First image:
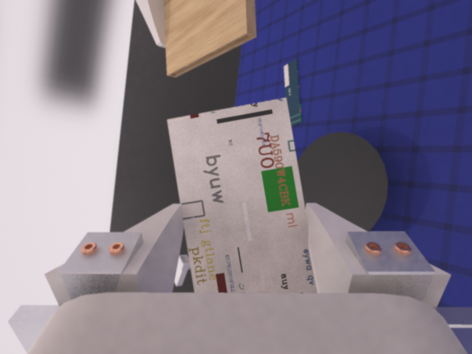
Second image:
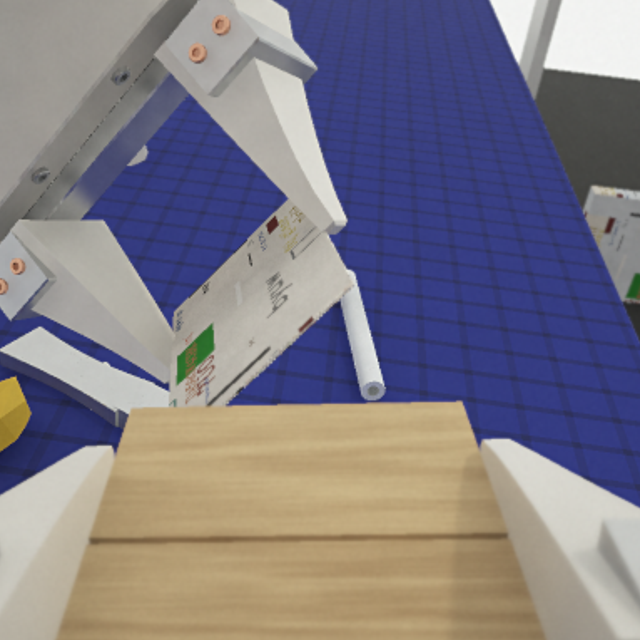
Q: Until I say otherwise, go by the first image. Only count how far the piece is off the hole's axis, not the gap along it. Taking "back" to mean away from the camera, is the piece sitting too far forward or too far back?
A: too far forward
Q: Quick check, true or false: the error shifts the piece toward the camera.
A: True
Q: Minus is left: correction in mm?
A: -8 mm
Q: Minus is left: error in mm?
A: 8 mm
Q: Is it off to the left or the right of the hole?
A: right
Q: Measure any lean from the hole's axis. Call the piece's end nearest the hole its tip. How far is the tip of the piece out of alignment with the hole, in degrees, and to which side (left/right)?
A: 7 degrees, left
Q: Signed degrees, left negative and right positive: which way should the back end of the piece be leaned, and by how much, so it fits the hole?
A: -7°
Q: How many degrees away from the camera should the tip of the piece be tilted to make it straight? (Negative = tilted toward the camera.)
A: -3°
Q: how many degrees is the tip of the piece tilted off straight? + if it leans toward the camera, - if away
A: -3°
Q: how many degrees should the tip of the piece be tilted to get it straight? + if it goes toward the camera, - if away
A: +3°
